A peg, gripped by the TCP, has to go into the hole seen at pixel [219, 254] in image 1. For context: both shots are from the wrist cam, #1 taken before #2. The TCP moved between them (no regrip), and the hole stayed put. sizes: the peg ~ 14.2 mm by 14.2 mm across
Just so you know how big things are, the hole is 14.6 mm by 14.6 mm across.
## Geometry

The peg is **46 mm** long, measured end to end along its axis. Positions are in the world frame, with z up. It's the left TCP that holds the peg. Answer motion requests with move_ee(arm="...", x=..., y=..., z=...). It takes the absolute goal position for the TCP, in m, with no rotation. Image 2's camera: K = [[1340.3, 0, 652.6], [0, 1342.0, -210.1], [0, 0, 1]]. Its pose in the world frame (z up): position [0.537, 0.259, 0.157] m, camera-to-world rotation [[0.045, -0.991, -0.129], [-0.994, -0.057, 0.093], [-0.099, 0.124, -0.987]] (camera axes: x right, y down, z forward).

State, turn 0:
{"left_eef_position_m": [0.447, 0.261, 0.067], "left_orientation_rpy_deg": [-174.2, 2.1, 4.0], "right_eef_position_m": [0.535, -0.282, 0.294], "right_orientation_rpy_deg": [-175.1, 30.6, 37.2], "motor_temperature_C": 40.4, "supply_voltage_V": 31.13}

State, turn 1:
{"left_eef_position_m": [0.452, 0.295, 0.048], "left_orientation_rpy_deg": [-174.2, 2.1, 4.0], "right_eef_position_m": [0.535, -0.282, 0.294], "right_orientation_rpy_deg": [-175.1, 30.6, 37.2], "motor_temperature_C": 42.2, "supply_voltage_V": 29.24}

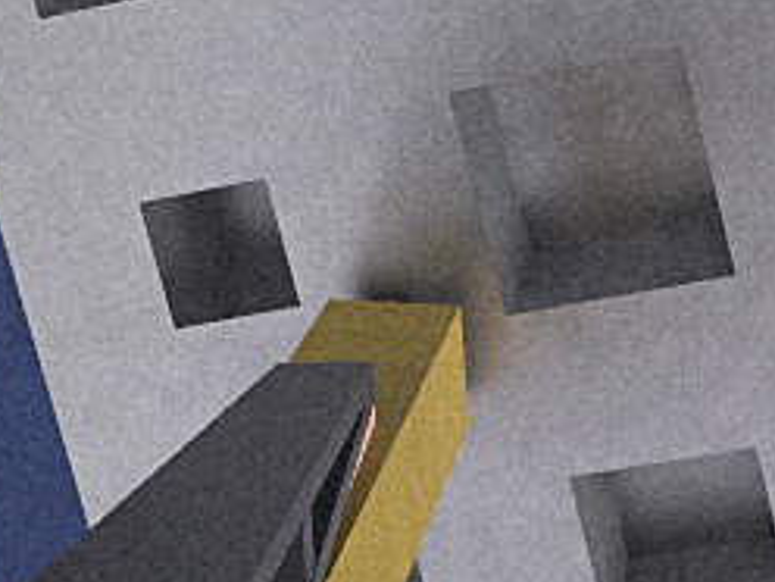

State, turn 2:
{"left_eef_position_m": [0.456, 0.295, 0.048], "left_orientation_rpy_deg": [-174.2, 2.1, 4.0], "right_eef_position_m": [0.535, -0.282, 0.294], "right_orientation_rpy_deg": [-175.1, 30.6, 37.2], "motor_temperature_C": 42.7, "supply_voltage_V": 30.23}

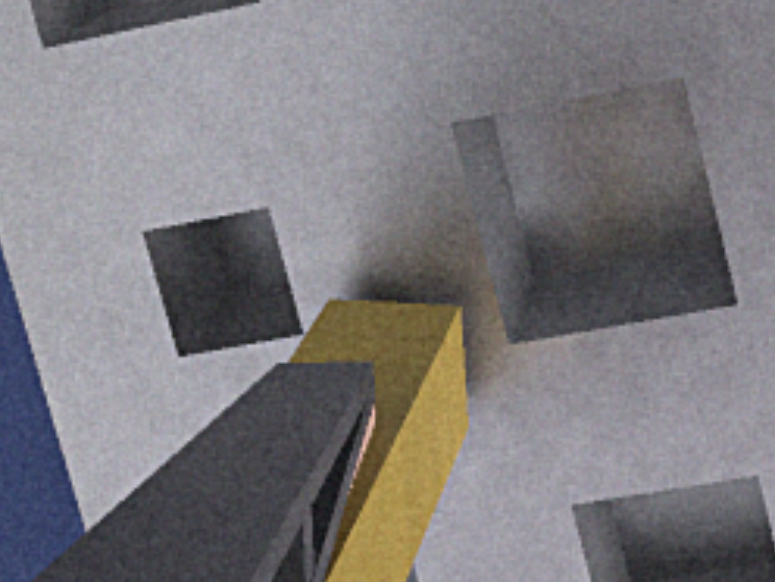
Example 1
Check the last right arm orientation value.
[-175.1, 30.6, 37.2]

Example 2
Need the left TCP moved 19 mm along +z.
move_ee(arm="left", x=0.456, y=0.295, z=0.067)
